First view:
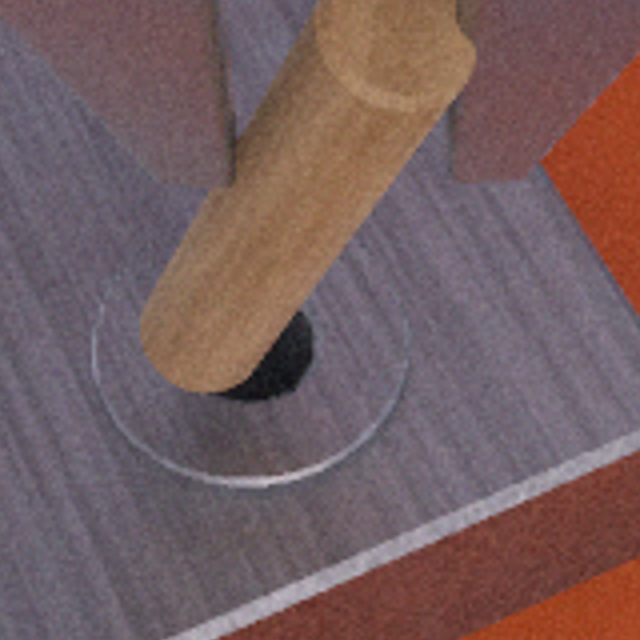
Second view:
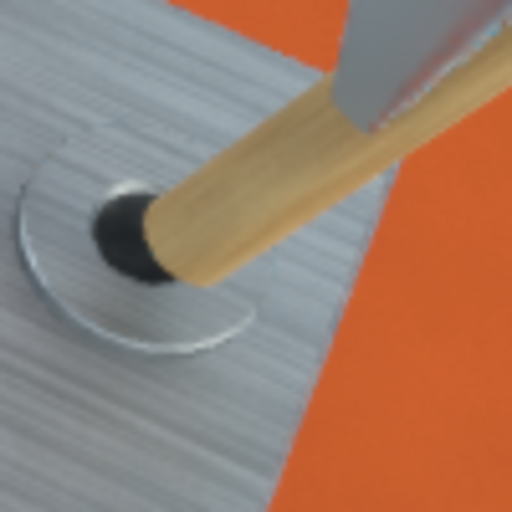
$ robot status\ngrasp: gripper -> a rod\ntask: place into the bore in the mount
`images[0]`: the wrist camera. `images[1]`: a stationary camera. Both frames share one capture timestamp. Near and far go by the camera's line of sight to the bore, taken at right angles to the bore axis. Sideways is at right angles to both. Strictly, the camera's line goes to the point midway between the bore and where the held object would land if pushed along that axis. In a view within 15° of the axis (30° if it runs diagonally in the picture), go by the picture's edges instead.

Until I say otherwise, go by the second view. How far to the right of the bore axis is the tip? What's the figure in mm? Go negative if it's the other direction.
3.1
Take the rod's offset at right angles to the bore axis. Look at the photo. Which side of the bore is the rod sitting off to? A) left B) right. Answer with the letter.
B
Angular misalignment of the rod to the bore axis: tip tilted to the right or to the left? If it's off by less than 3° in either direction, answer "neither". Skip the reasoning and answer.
left
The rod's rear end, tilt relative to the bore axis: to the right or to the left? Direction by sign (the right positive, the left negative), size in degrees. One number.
13
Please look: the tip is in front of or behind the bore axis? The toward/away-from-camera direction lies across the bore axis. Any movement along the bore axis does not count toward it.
in front
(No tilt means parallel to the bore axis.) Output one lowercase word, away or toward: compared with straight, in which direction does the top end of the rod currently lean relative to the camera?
away
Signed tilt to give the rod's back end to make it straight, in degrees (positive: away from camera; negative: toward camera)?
-14°
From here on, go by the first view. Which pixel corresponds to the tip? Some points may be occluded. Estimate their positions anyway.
(200, 335)
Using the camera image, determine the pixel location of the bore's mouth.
(250, 339)
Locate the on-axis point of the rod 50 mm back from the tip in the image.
(390, 43)
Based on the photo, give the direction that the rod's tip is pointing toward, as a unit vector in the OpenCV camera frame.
[-0.25, 0.40, 0.88]
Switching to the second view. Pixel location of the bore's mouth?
(148, 233)
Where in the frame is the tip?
(182, 244)
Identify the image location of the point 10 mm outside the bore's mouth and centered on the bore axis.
(184, 184)
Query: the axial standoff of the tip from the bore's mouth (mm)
7.8 mm
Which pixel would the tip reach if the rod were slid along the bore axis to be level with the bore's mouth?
(153, 281)
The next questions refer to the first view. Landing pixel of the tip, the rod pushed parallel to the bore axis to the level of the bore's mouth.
(206, 385)
